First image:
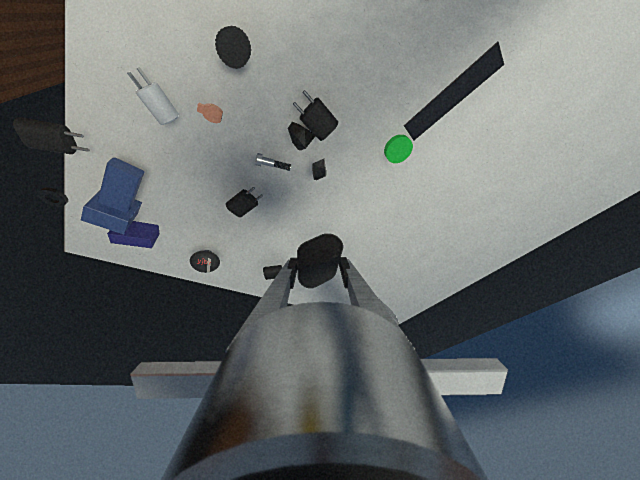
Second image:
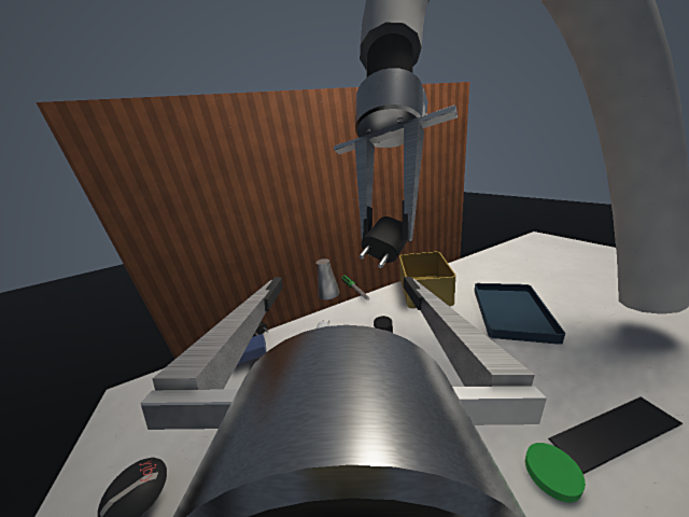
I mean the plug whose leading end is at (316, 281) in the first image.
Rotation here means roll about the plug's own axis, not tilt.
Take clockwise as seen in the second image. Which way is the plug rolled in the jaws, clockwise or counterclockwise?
clockwise
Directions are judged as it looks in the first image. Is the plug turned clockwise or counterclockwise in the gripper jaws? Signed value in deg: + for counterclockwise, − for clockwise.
30
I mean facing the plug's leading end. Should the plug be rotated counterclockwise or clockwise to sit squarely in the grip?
counterclockwise
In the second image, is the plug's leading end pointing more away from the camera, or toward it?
toward
